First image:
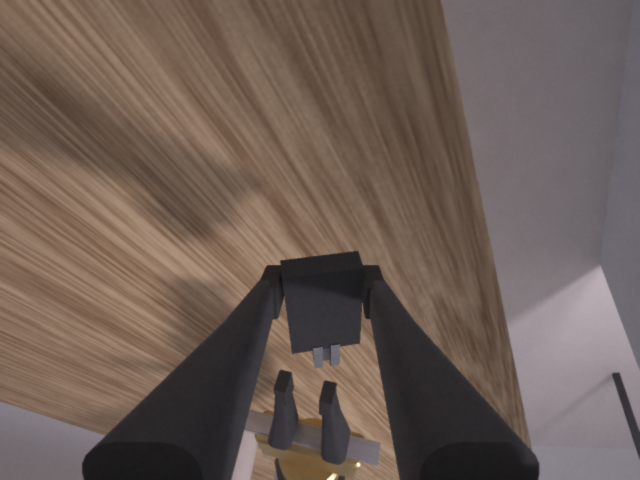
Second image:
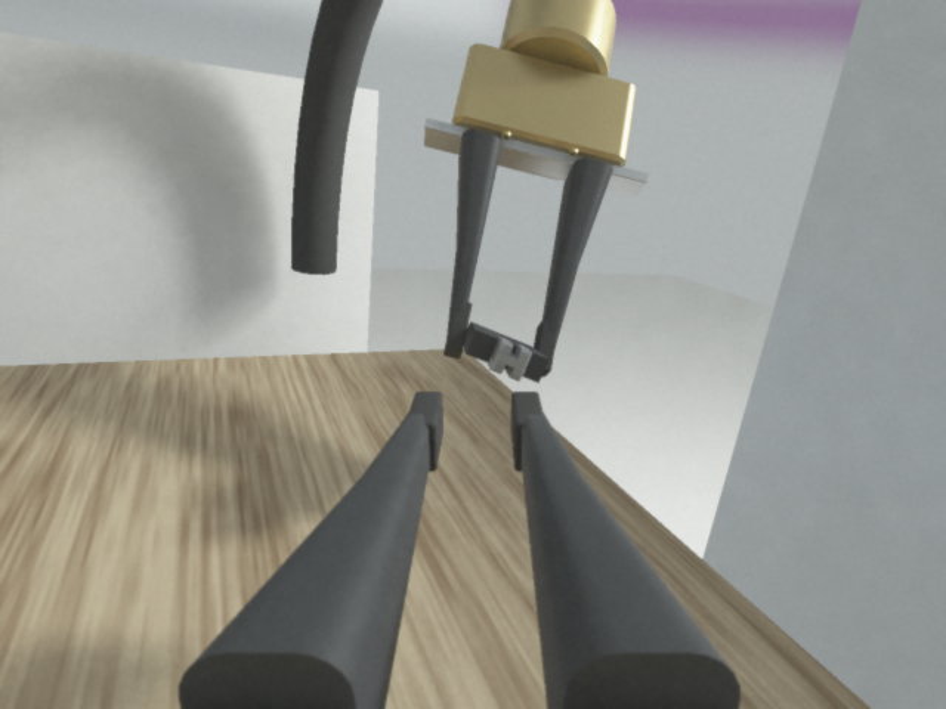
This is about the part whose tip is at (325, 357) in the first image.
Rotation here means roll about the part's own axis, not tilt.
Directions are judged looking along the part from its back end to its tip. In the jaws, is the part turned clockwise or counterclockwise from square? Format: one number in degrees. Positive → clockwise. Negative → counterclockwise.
-10

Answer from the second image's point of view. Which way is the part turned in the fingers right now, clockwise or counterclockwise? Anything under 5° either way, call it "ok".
clockwise

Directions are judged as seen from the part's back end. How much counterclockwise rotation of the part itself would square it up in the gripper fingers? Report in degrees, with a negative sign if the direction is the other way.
-10
